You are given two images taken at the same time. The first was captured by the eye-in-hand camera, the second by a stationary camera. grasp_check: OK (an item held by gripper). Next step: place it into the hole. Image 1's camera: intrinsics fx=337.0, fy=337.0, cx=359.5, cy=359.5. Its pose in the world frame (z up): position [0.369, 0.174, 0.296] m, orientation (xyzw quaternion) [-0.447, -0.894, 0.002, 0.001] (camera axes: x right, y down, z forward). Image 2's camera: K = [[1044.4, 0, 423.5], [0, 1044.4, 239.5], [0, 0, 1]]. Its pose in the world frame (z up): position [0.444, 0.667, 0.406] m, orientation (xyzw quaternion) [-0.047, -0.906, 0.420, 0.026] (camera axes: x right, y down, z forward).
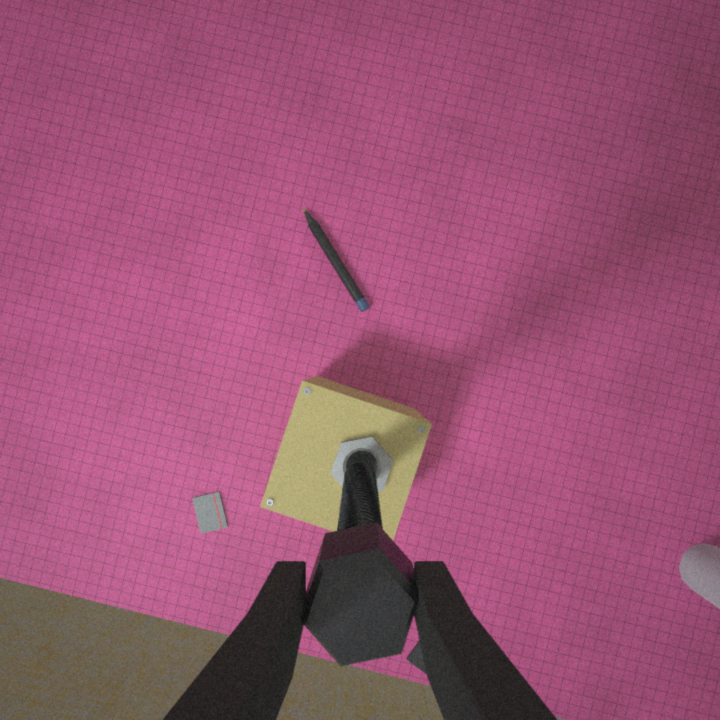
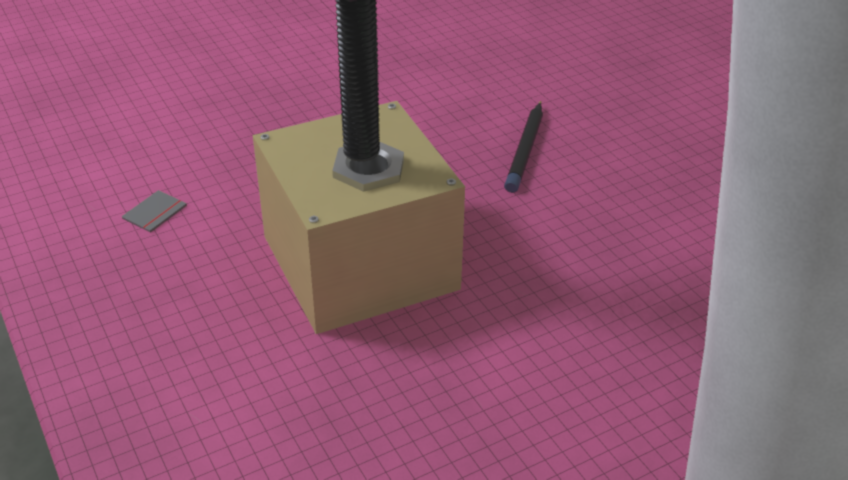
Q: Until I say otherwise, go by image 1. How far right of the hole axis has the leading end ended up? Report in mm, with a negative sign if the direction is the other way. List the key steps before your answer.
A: Leading end at (360, 476), hole at (361, 467)
Gap along the axis ≈ 7.4 mm
Pushed straight in, it lands at (360, 472)
Its miss has a component of 1.9 px left
Scale that way ≈ 1.55 px/mm
Offset = 1.9 / 1.55 = 1.2 mm
Final answer: -1.2
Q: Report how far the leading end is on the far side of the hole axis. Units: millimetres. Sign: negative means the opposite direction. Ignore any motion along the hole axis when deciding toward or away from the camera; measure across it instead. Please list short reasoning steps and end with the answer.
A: Image 1: leading end at (360, 476), hole at (361, 467)
Image 2: leading end at (361, 151), hole at (368, 161)
Let g be the gap along the axis, d the offset away from image 1's camera, and s the offset to the right in image 1
s ≈ -1.2 mm
In image 1 it looks 5.6 mm out along the axis: 0.3 g + 0.95 d + 0.01 s = 5.6
In image 2 it looks 5.2 mm out along the axis: 0.81 g - 0.38 d - 0.45 s = 5.2
Solving: g = 7.4 mm, d = 3.6 mm
Final answer: 3.6
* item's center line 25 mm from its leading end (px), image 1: (360, 492)
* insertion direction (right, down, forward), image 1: [0.00, 0.01, 1.00]
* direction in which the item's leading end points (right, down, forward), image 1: [0.00, 0.01, 1.00]
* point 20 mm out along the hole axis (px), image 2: (367, 129)
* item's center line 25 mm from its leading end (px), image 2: (360, 111)
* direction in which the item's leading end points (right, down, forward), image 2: [-0.01, 0.76, 0.65]
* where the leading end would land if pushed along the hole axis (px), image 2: (362, 162)
